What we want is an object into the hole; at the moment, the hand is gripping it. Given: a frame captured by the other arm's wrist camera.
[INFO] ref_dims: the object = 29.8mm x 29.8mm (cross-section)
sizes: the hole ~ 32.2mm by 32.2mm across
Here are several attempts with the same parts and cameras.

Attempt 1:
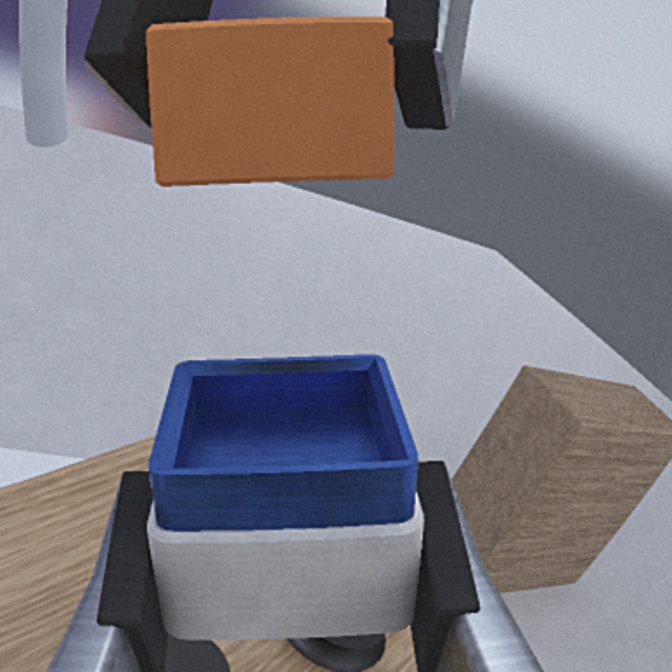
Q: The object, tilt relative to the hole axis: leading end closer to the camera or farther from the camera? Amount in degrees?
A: 0°

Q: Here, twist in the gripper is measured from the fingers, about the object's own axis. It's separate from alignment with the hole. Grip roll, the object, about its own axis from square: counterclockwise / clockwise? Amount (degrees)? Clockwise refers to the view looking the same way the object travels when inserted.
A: 19° counterclockwise

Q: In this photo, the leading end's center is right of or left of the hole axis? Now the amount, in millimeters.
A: 0.2 mm right

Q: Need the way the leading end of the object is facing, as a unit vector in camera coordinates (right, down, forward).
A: [0.04, 0.95, 0.32]

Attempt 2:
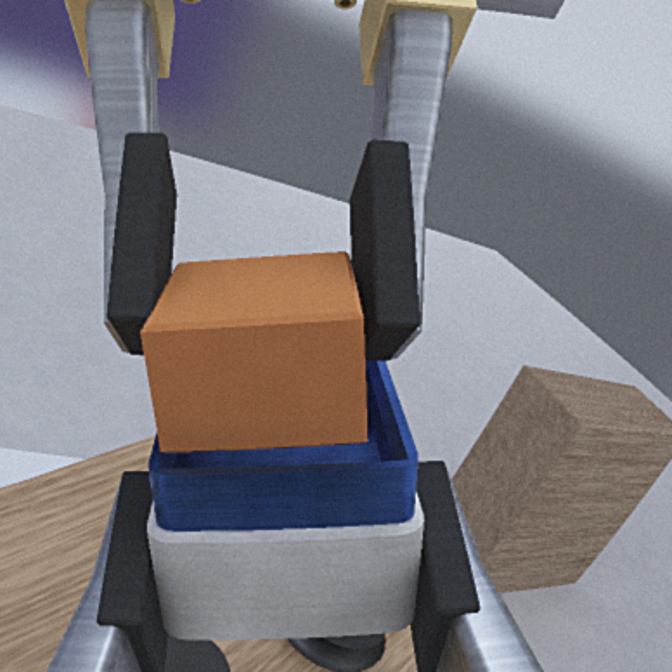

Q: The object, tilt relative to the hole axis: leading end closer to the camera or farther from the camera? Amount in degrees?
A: 0°

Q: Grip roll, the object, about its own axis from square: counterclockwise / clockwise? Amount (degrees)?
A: 4° clockwise

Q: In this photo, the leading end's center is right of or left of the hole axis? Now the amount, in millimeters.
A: 2.2 mm left

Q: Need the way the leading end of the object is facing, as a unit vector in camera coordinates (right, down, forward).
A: [0.08, 0.94, 0.32]

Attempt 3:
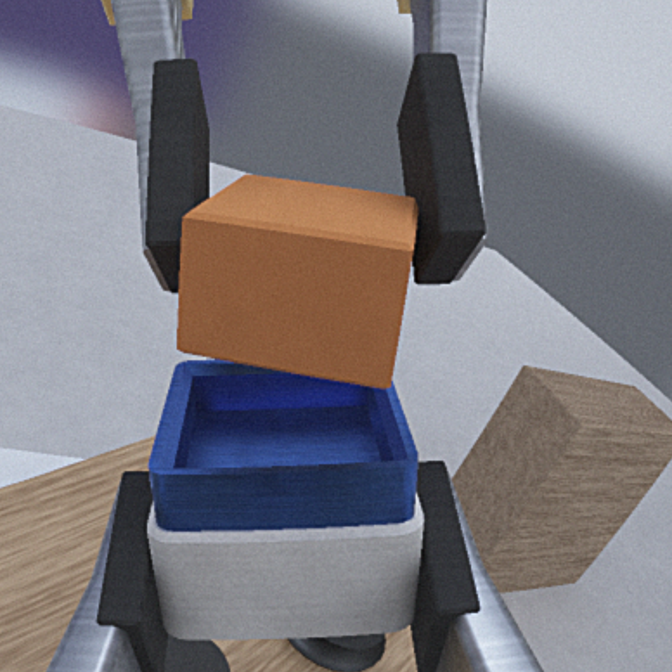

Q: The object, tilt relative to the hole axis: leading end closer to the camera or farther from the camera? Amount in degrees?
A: 1° farther

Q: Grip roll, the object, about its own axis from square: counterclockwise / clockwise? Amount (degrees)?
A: 13° clockwise

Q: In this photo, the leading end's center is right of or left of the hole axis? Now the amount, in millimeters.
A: 3.4 mm right

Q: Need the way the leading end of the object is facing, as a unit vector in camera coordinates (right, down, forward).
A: [-0.09, 0.94, 0.34]

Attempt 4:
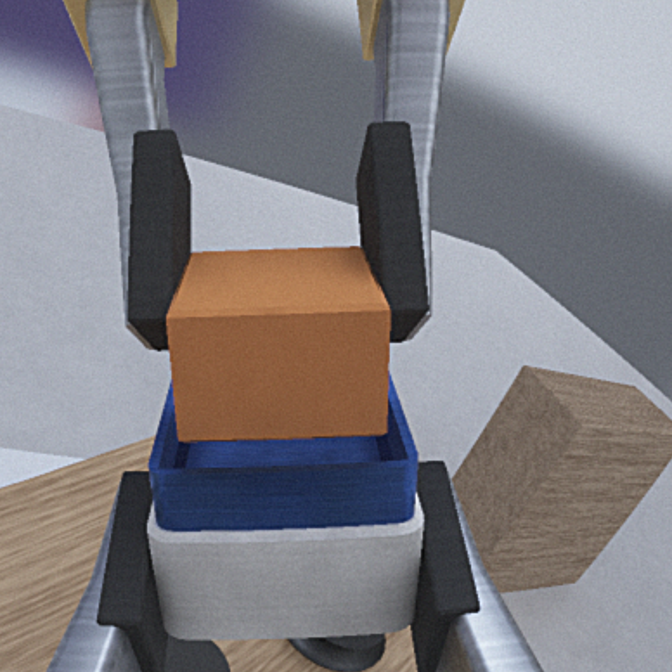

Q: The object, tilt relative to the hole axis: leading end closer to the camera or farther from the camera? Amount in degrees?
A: 0°

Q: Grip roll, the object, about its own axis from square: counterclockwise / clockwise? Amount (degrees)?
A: 0°

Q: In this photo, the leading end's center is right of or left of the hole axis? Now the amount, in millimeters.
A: 0.0 mm

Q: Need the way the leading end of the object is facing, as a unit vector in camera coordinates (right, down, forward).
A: [0.04, 0.95, 0.32]

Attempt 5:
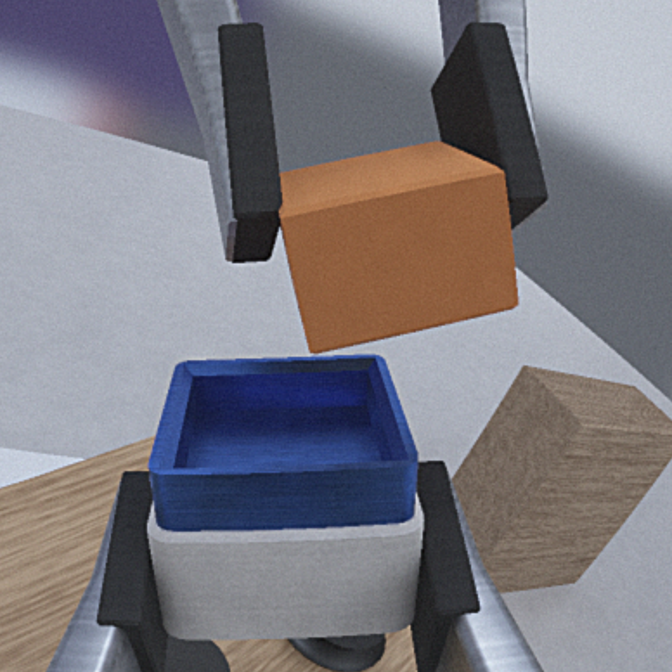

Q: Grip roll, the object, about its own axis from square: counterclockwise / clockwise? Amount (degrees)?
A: 4° clockwise

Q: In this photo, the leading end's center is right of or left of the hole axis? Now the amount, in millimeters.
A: 18.0 mm right

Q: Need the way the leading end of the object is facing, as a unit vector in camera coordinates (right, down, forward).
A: [0.21, 0.93, 0.31]

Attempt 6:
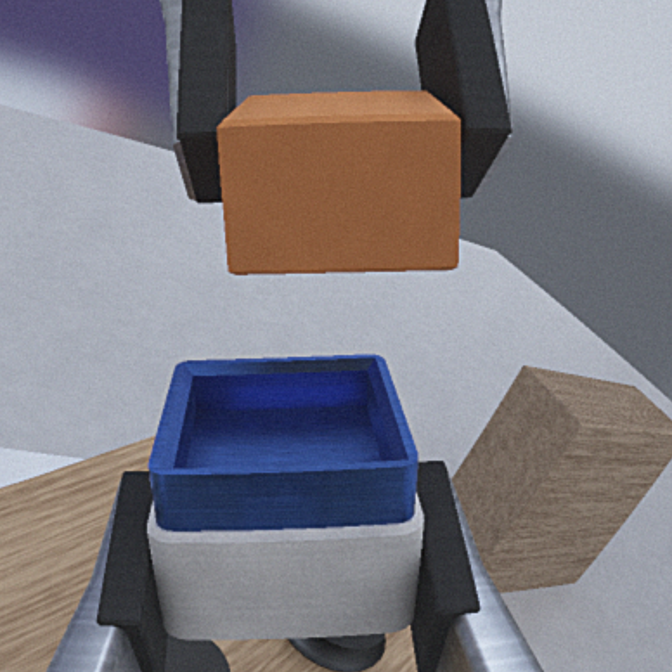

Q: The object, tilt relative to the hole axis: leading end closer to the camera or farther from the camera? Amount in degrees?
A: 2° farther

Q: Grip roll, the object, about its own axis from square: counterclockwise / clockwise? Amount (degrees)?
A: 5° clockwise

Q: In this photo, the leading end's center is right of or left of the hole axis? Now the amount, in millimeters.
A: 9.9 mm right

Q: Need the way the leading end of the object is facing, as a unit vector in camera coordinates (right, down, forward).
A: [0.05, 0.93, 0.35]
